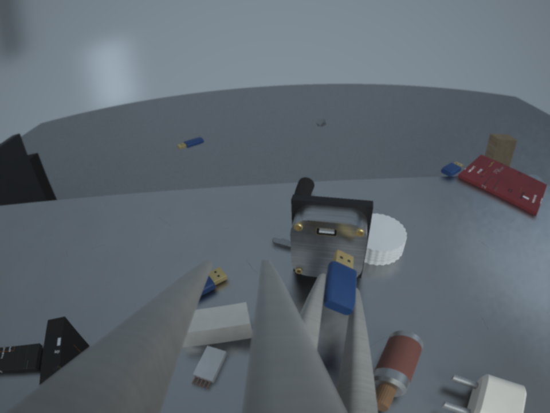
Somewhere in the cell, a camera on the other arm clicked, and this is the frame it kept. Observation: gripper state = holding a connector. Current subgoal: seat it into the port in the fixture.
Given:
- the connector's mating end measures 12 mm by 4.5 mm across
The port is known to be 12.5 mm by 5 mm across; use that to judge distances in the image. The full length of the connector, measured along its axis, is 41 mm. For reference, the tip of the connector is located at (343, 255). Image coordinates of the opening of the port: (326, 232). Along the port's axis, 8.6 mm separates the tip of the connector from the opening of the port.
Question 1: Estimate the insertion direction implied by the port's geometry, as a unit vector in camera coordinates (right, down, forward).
[0.22, -0.56, 0.80]
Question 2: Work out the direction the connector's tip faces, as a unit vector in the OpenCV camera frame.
[0.22, -0.56, 0.80]
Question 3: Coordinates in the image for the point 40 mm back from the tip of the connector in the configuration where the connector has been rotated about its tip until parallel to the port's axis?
(338, 306)
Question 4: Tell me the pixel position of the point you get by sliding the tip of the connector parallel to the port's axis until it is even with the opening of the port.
(344, 245)
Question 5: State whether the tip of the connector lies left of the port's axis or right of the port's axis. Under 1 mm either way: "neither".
right
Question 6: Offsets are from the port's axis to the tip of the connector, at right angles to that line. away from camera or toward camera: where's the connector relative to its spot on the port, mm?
away from camera, 9.8 mm
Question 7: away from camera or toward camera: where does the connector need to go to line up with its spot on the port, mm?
toward camera, 9.8 mm
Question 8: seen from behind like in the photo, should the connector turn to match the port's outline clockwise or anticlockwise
anticlockwise
